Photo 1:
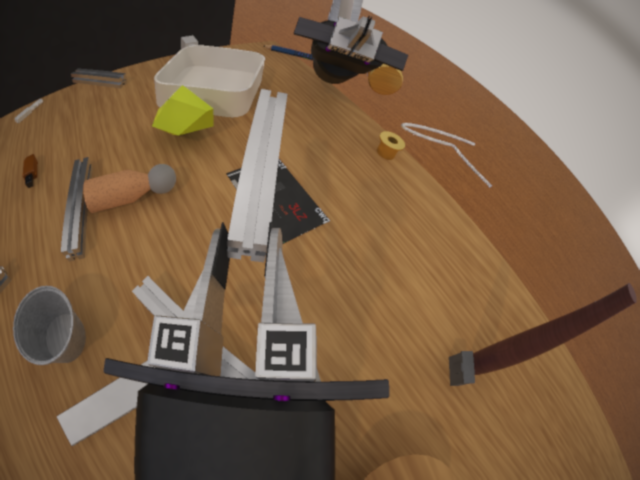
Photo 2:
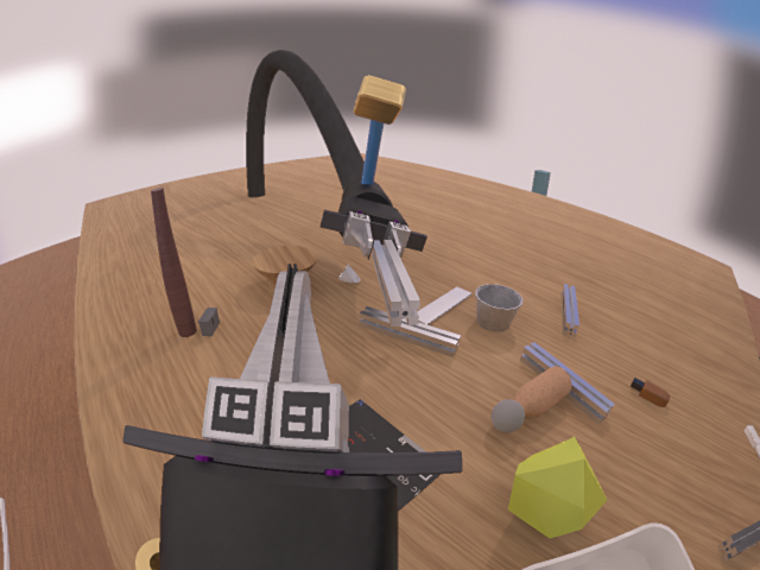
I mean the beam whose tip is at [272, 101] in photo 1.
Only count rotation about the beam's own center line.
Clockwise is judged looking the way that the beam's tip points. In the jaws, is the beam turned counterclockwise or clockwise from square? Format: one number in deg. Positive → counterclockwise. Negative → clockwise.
-16
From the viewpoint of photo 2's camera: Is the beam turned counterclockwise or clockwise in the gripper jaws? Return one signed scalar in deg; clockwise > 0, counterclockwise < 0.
-16
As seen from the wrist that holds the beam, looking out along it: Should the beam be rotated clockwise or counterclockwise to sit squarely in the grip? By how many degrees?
Counterclockwise, 16°
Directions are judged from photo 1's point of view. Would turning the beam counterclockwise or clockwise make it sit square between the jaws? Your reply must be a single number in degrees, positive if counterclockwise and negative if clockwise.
16
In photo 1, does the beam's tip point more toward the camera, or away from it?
Away
